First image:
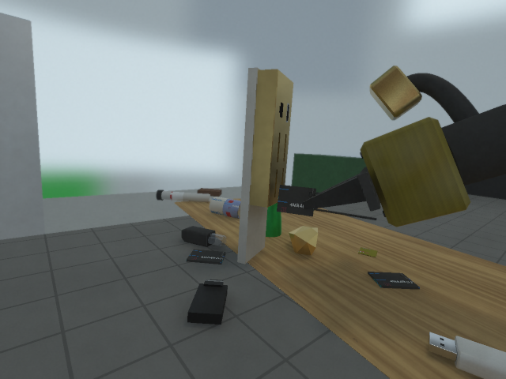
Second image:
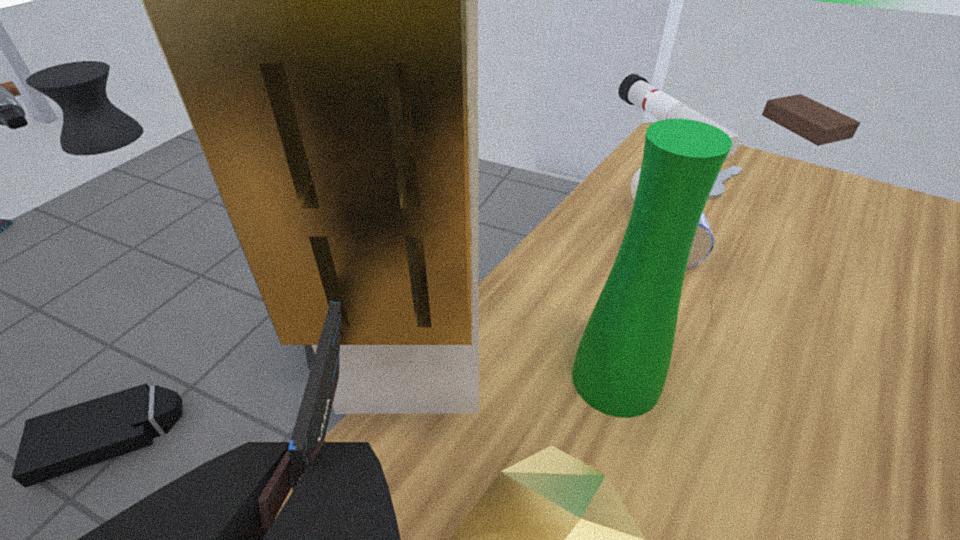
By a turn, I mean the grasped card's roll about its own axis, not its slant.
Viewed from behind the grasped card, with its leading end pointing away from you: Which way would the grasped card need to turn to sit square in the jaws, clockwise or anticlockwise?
Anticlockwise
